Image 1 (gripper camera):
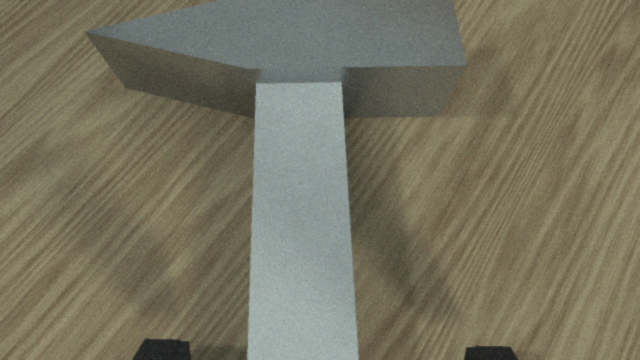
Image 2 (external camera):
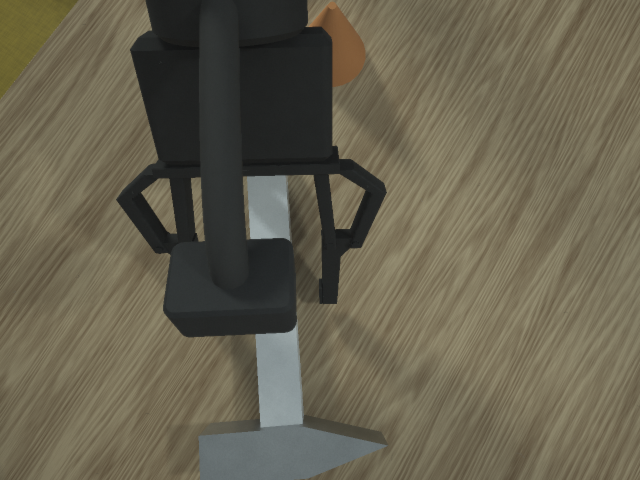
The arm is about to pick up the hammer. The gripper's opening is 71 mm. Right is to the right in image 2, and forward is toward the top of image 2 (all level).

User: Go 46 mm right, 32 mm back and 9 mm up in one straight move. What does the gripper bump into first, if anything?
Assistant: The hammer
